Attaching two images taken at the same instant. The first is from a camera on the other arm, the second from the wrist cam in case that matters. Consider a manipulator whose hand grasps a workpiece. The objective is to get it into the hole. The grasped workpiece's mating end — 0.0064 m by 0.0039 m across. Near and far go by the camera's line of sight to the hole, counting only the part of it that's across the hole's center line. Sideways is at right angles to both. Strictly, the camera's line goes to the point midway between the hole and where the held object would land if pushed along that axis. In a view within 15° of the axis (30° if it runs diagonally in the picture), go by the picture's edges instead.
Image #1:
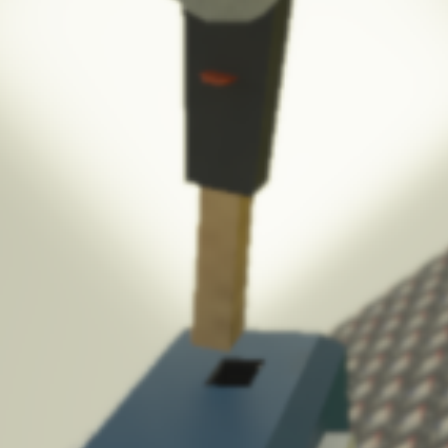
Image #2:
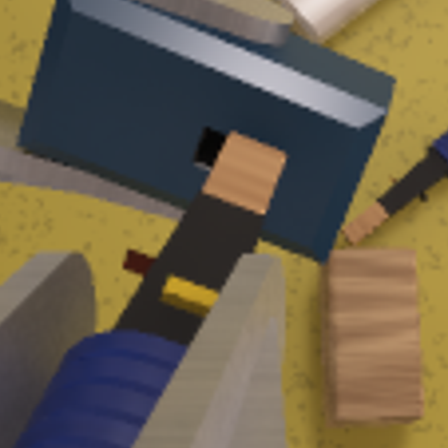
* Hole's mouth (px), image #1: (235, 372)
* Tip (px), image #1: (218, 338)
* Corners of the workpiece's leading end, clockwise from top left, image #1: (208, 323), (245, 331), (229, 352), (190, 345)
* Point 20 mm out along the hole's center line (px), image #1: (212, 165)
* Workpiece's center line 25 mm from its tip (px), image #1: (235, 74)
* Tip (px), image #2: (254, 156)
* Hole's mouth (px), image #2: (229, 157)
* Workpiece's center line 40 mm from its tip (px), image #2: (154, 386)
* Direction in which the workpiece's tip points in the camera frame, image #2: [0.03, -0.58, 0.82]
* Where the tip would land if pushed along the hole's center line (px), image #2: (258, 149)
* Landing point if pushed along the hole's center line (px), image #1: (221, 361)
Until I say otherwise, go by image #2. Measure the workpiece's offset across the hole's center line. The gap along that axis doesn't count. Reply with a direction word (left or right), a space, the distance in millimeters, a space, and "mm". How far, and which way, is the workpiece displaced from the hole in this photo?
right 2 mm
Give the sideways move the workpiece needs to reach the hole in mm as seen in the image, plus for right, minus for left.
-2 mm
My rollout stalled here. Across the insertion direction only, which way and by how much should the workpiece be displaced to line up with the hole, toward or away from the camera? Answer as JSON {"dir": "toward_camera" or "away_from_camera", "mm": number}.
{"dir": "away_from_camera", "mm": 3}
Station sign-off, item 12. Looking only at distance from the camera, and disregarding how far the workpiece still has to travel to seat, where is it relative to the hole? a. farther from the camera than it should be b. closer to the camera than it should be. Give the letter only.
b
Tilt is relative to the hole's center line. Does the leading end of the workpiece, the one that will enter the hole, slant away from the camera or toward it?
toward
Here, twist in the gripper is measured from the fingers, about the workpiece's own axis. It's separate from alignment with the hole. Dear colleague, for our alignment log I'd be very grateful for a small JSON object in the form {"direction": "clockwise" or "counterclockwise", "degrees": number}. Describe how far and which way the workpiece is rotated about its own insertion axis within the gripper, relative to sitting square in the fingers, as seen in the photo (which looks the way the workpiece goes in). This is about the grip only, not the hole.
{"direction": "clockwise", "degrees": 22}
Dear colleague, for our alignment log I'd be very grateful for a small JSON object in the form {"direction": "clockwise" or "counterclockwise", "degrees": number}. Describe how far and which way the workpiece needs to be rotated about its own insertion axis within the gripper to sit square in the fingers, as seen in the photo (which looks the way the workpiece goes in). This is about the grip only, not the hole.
{"direction": "counterclockwise", "degrees": 22}
